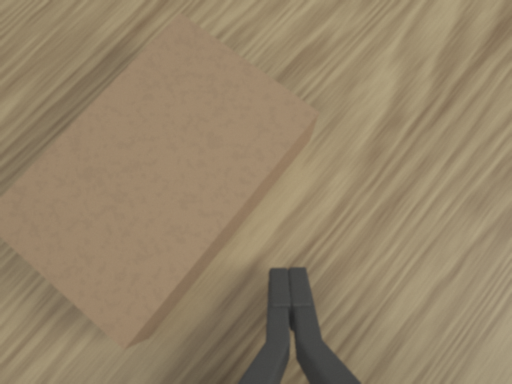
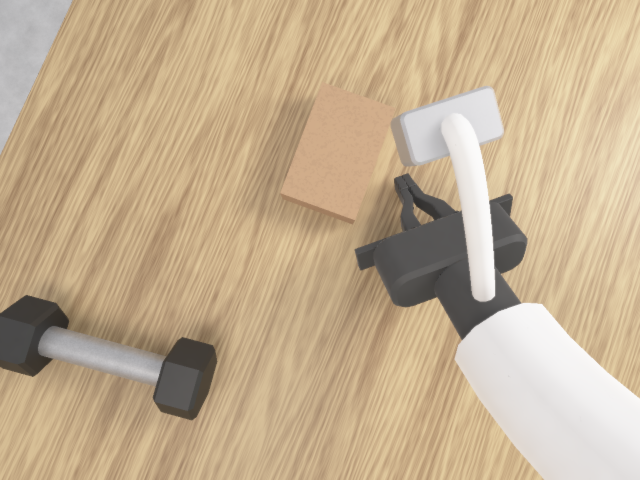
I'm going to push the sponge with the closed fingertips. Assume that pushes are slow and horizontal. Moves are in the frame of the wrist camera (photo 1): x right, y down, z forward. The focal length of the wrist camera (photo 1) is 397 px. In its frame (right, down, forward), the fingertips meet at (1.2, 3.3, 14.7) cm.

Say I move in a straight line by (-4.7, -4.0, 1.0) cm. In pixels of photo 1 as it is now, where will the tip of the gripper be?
(166, 175)

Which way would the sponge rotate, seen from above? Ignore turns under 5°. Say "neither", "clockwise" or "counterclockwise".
neither
